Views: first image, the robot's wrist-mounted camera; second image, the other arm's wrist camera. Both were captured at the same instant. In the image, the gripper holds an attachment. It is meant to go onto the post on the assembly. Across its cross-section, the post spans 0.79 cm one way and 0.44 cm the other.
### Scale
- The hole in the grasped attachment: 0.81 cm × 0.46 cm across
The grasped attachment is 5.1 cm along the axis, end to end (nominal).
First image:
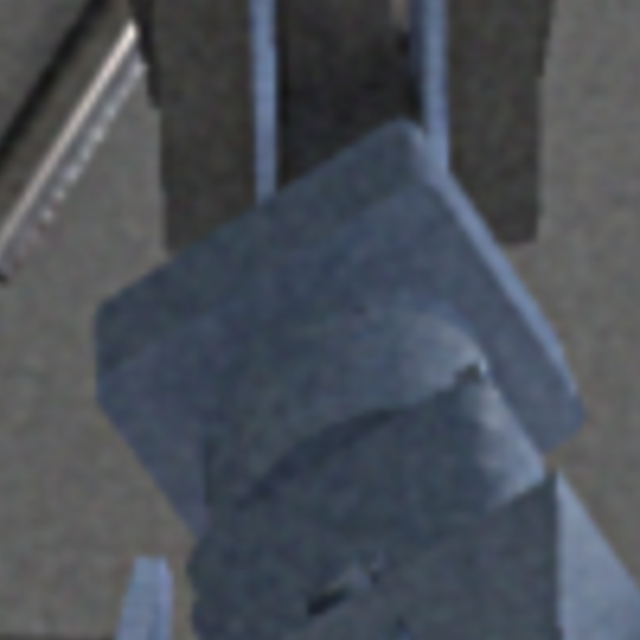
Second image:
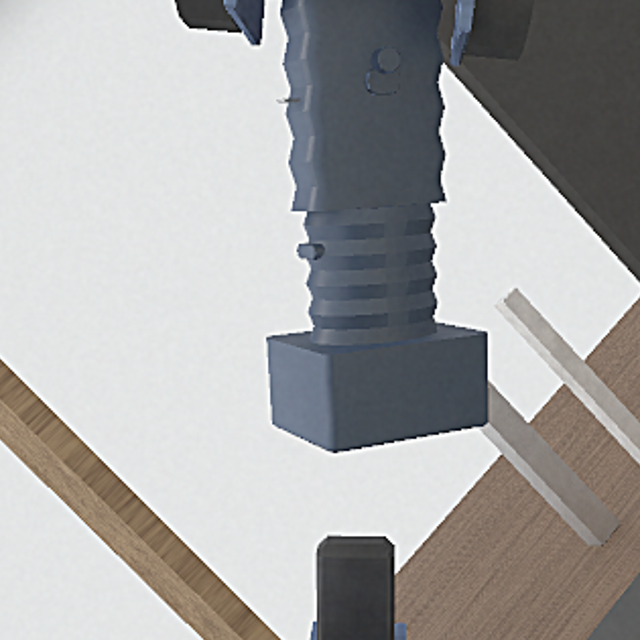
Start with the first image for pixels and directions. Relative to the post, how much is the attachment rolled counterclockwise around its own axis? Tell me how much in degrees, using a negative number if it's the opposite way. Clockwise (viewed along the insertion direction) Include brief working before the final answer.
Across its leading end, its midline runs from (167, 427) to (486, 228)
Matched to the post, that would run from (136, 337) to (514, 319)
So it's rolled about 31° counterclockwise
Answer: 31

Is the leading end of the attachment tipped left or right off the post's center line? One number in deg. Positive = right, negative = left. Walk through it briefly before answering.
Leading end at (326, 328)
20 mm back along its center line: (363, 513)
If it were straight, that would be at (345, 517)
The difference has a component of 18.4 px right
At about 25.05 px/mm, that's 18.4 / 25.05 = 0.7 mm
Its tail end leans asin(0.7 / 20) = 2° that way, so its leading end points left
Answer: -2

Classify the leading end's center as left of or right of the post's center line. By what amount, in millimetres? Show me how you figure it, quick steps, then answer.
Leading end at (326, 328), post at (363, 238)
Gap along the axis ≈ 11.9 mm
Pushed straight on, it lands at (316, 237)
Its miss has a component of 45.7 px left
Scale that way ≈ 20.31 px/mm
Offset = 45.7 / 20.31 = 2.3 mm
Answer: Left, 2.3 mm

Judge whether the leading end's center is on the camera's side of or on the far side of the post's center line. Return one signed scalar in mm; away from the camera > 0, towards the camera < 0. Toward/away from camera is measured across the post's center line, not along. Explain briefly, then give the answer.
The first image: leading end at (326, 328), post at (363, 238)
The second image: leading end at (378, 425), post at (355, 539)
Let g be the gap along the axis, d the offset away from the first image's camera, and s the offset to the right in the first image
s ≈ -2.2 mm
In the first image it looks 3.8 mm out along the axis: 0.35 g + 0.94 d + 0.02 s = 3.8
In the second image it looks 11.1 mm out along the axis: 0.94 g + 0.34 d - 0.01 s = 11.1
Solving: g = 11.9 mm, d = -0.3 mm
Answer: -0.3
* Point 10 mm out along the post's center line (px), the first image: (373, 314)
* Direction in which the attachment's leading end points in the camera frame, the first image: [-0.06, -0.25, 0.97]
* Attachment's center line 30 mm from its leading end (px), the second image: (365, 104)
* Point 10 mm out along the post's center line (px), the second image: (355, 443)
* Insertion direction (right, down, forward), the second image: [0.01, 0.97, 0.25]
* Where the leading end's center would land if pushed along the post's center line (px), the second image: (378, 540)
